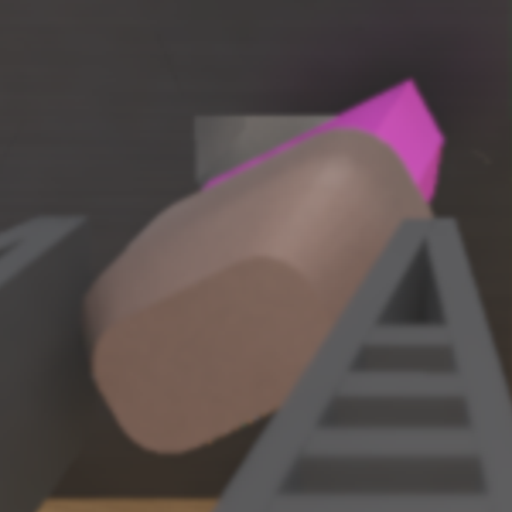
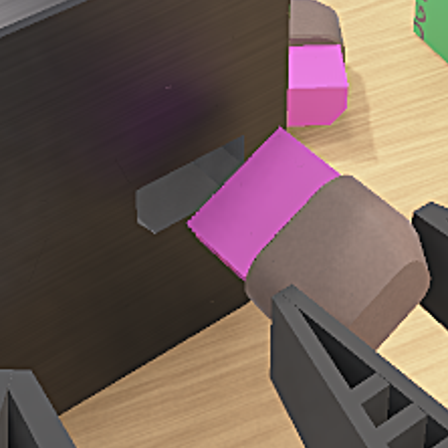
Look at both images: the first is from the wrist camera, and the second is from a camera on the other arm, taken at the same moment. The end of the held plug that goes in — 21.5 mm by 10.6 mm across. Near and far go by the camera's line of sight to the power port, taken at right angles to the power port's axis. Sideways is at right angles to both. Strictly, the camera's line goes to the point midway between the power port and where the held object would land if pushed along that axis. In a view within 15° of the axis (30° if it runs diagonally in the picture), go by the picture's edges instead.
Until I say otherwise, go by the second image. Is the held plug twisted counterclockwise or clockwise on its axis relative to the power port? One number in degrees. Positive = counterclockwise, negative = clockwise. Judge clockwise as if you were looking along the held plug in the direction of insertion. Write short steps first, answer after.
Across its tip, its midline runs from (197, 237) to (289, 142)
Matched to the power port, that would run from (191, 218) to (294, 162)
So it's rolled about 28° counterclockwise
=> +28
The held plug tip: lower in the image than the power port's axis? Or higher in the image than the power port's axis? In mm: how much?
5.4 mm higher
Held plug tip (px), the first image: (337, 178)
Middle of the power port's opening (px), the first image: (307, 170)
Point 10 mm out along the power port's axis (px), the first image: (276, 211)
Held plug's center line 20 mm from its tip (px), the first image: (271, 273)
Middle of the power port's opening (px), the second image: (191, 187)
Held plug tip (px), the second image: (244, 189)
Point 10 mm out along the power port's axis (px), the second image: (229, 221)
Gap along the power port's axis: 7.5 mm
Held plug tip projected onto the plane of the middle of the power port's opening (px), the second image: (215, 165)
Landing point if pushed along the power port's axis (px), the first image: (357, 149)
